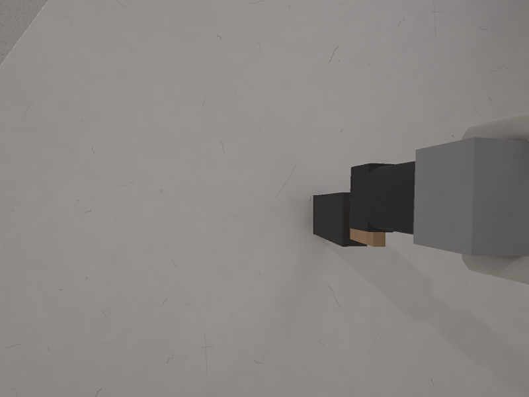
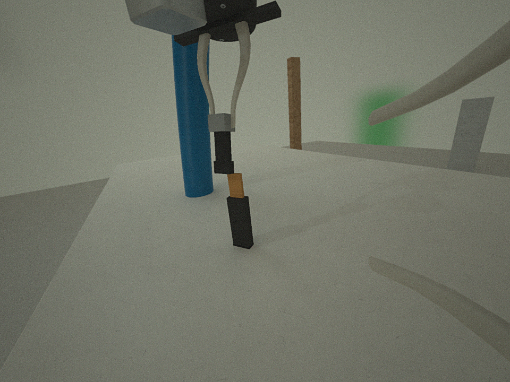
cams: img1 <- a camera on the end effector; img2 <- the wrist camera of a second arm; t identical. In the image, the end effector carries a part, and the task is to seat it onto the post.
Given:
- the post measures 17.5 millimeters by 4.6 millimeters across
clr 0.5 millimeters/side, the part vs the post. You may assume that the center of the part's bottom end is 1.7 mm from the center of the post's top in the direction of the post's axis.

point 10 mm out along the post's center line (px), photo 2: [233, 165]
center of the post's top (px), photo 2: [234, 173]
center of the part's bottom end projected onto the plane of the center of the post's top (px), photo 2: [224, 174]
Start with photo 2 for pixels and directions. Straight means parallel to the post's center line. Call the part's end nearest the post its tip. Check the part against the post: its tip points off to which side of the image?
Left
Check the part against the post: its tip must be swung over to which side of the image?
Right
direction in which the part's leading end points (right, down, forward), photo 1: [-0.19, 0.00, 0.98]
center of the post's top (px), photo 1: [379, 222]
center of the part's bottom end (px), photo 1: [361, 197]
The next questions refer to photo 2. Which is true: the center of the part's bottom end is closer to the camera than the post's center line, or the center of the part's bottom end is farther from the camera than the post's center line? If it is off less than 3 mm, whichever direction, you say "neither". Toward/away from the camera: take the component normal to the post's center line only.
neither
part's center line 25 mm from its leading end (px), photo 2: [223, 151]
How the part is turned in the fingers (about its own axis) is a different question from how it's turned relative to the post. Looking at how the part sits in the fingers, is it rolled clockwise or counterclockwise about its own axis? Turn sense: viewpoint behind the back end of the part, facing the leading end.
clockwise
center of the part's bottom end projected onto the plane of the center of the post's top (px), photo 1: [360, 197]
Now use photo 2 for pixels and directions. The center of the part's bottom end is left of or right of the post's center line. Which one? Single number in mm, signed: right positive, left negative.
-11.6
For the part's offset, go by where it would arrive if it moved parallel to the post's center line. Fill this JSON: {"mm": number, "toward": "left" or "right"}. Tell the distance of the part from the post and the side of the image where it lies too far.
{"mm": 11.6, "toward": "left"}
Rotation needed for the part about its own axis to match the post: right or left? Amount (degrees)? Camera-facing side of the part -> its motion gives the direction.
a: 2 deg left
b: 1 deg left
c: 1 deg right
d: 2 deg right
d
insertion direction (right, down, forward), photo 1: [-0.05, 0.01, 1.00]
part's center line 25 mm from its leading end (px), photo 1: [400, 197]
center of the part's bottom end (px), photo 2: [224, 173]
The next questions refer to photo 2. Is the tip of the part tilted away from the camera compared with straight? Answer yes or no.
no
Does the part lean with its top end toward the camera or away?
away
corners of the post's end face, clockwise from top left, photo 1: [373, 199], [385, 199], [385, 246], [373, 246]
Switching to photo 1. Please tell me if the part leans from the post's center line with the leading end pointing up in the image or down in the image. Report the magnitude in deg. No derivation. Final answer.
0 deg
